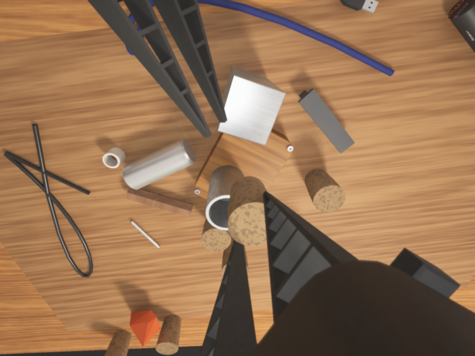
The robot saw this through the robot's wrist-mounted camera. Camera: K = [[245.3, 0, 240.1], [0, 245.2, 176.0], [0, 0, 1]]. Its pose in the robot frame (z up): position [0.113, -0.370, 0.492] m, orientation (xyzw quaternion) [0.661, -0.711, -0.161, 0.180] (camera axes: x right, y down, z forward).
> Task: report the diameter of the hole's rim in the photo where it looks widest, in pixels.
37 px
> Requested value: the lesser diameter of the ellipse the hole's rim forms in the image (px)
30 px
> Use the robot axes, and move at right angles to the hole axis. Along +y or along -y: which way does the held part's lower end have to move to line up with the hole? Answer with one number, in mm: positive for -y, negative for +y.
-19.2
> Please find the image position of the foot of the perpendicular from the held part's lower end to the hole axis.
(227, 218)
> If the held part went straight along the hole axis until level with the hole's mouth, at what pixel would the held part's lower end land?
(247, 187)
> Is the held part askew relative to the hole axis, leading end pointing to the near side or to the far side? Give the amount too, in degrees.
far side, 2.9 degrees
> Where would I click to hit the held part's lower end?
(247, 192)
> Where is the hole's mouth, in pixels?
(227, 213)
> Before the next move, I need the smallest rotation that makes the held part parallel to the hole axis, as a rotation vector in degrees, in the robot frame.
[-1, -3, 0]
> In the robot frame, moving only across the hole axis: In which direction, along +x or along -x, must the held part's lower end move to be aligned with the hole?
-x
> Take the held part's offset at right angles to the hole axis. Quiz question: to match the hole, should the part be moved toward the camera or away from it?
Away from it
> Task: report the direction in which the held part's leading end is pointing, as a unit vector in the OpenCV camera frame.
[-0.06, -0.42, 0.91]
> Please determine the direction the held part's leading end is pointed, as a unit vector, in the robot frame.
[-0.05, 0.02, -1.00]
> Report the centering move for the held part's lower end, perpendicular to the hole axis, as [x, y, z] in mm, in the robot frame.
[-25.3, 19.2, 0.0]
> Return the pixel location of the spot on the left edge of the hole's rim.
(208, 214)
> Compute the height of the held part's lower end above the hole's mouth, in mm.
7.4 mm
